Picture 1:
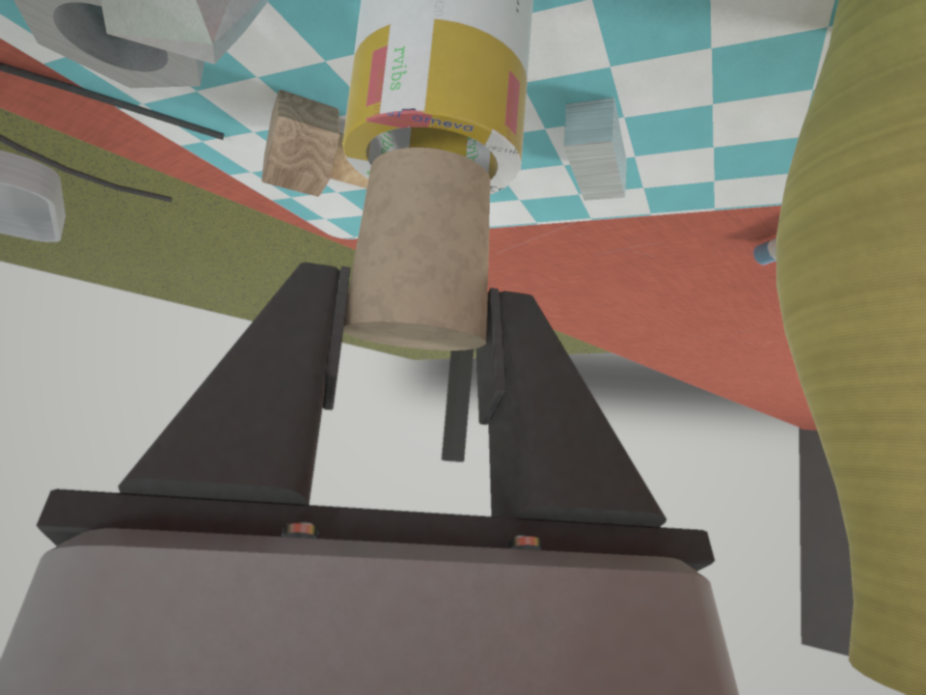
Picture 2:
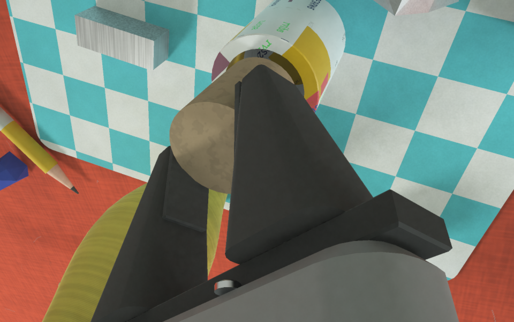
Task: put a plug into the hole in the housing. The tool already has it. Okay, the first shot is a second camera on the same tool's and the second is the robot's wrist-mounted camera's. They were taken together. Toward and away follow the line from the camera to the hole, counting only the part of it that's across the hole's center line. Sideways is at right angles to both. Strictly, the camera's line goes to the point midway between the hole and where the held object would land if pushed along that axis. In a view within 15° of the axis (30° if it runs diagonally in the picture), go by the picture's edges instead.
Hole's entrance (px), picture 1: (432, 162)
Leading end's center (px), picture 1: (430, 178)
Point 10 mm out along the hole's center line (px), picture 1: (427, 205)
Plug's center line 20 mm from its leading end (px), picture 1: (422, 265)
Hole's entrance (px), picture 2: (263, 89)
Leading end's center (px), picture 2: (259, 94)
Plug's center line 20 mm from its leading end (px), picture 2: (238, 123)
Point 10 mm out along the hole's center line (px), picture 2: (253, 102)
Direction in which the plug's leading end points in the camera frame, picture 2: [0.33, -0.55, 0.76]
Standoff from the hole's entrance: 3.6 mm
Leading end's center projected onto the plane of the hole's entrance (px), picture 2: (263, 89)
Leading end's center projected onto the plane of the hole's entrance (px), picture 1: (432, 162)

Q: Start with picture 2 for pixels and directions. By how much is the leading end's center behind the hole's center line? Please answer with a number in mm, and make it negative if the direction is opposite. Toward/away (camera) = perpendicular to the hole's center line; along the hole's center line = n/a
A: 0.0
